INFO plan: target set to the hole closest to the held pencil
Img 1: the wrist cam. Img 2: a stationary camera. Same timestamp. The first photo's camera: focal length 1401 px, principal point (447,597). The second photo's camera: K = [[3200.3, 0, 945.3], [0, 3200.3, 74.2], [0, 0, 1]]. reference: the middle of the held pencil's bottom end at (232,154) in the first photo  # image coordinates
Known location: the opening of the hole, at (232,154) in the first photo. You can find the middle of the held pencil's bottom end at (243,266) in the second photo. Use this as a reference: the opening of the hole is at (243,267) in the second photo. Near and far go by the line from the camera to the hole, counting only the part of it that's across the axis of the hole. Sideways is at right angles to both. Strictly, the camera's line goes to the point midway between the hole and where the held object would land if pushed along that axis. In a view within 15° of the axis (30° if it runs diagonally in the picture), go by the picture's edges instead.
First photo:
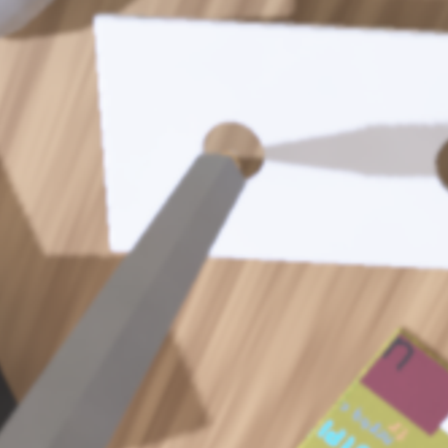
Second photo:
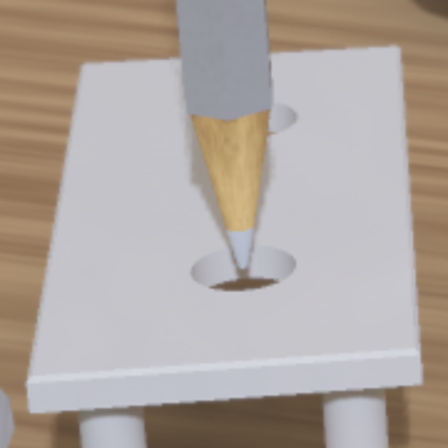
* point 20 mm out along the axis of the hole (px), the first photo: (209,192)
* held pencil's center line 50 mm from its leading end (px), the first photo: (162,267)
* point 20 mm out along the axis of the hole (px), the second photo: (225,44)
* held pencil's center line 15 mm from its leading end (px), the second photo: (229,99)
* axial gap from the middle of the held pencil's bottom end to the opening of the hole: 0.2 mm
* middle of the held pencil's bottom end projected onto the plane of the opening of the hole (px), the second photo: (243,267)
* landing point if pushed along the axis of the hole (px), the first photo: (232,154)
